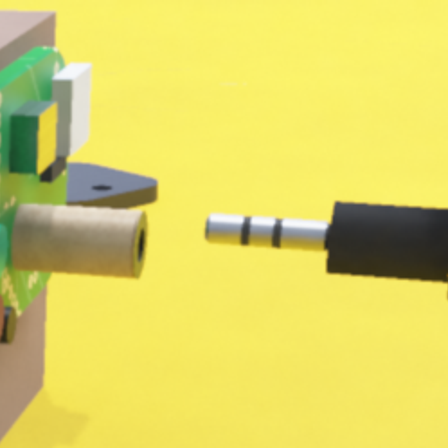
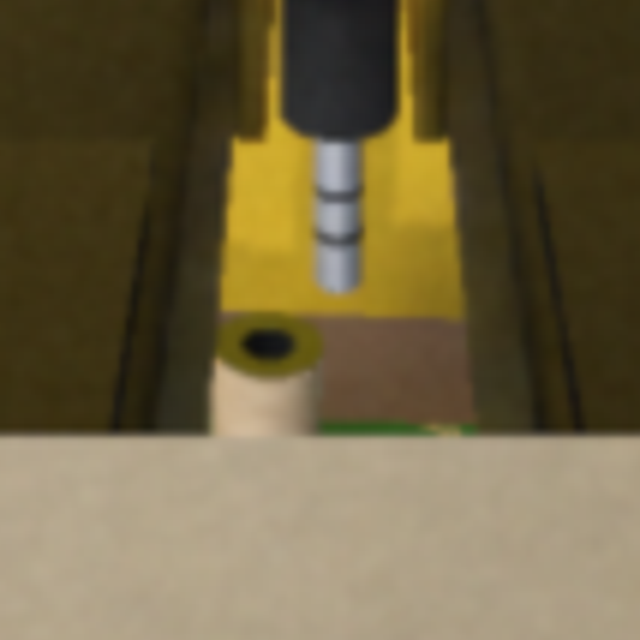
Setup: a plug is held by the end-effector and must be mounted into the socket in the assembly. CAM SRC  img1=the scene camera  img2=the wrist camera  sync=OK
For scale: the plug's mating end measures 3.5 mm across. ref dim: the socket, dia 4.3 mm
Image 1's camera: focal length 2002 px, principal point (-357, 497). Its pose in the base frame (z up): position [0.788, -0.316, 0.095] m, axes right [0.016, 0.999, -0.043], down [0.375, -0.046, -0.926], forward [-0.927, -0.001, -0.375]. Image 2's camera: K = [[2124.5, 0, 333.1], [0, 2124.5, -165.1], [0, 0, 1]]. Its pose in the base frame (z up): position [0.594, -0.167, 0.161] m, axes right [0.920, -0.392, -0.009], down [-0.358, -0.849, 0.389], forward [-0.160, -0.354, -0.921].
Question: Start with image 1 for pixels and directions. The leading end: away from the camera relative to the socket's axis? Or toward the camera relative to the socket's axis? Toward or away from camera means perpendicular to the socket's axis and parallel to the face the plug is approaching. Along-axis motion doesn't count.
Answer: toward
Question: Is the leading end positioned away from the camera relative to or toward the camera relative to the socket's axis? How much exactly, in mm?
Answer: 6 mm toward
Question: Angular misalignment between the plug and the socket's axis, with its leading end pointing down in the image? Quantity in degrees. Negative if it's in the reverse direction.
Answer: -0.5
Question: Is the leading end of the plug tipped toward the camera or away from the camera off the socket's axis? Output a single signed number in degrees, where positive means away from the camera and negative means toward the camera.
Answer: -2.4
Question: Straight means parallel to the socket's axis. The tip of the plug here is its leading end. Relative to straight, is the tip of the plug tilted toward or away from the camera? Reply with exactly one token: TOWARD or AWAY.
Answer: TOWARD
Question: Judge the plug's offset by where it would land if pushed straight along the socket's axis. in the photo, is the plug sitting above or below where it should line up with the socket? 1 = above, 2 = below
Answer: 1
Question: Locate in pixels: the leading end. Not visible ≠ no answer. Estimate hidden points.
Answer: (205, 228)
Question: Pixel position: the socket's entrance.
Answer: (140, 245)
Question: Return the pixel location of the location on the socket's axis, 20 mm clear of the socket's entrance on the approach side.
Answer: (311, 257)
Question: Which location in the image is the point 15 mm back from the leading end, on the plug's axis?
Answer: (339, 238)
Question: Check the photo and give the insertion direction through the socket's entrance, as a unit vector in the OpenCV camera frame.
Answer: [-0.91, -0.12, 0.40]
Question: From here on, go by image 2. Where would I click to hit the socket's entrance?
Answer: (268, 344)
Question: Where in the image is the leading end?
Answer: (339, 284)
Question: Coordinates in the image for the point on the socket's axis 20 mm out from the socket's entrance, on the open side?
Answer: (275, 113)
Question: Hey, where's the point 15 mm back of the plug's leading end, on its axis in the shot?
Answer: (339, 99)
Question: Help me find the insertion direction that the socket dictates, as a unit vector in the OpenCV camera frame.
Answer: [-0.04, 0.92, 0.39]
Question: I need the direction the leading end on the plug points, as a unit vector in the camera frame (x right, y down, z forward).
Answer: [0.00, 0.93, 0.37]
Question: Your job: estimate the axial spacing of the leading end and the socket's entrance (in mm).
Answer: 8
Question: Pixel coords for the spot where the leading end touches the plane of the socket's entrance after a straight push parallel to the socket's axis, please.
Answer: (334, 380)
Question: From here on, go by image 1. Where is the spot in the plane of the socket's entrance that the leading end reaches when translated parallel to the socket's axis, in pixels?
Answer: (133, 223)
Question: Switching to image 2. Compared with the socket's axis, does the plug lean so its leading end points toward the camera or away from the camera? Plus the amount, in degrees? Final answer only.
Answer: 1.1° toward
